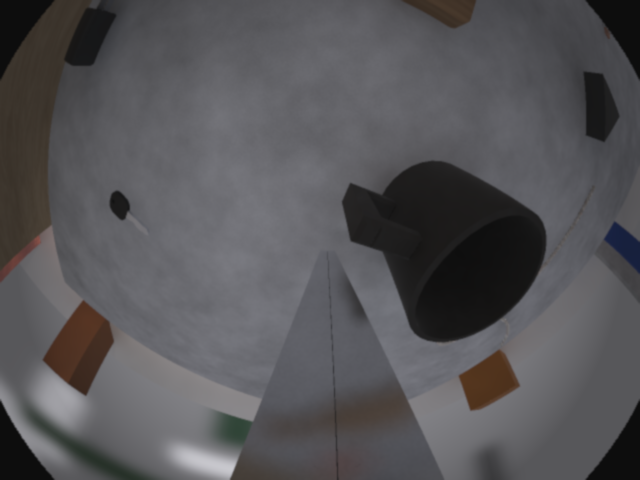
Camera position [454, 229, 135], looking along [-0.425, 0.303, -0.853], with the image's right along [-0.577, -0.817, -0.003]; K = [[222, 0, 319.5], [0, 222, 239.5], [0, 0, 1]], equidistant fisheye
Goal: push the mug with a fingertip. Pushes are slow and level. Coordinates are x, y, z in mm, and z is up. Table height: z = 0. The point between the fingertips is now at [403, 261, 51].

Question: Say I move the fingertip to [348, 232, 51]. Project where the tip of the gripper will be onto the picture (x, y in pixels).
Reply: [420, 294]

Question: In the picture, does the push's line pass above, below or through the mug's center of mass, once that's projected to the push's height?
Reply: Below it

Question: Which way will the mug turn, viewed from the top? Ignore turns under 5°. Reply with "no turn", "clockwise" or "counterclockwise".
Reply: counterclockwise

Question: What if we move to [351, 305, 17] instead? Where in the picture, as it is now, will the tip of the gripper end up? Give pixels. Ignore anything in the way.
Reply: [316, 302]

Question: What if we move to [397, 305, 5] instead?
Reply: [279, 252]
